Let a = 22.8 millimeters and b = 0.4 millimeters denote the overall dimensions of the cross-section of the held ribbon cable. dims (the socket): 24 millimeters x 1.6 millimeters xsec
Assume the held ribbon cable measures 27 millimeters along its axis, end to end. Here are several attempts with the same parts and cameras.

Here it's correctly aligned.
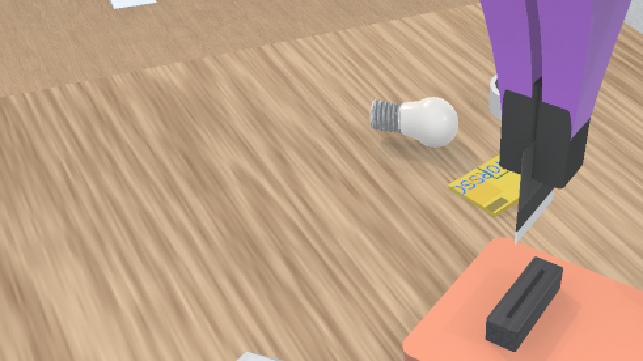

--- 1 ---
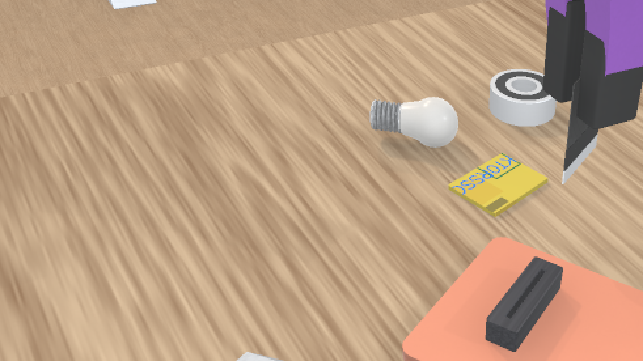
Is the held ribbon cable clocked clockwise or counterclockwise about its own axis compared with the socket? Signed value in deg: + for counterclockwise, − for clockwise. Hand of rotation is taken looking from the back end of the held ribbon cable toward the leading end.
0
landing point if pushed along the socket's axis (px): (562, 267)

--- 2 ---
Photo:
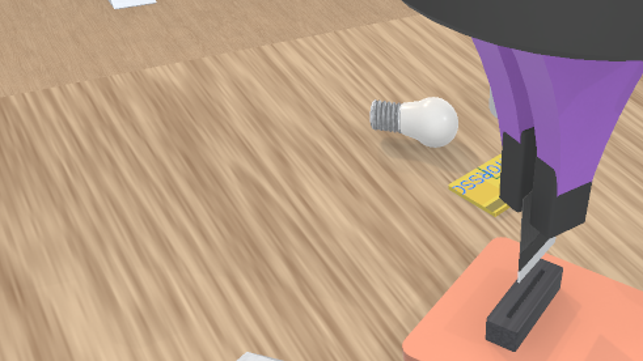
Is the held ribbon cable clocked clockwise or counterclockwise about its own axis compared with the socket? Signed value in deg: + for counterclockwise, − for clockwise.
-2
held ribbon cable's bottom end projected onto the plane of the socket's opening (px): (533, 291)
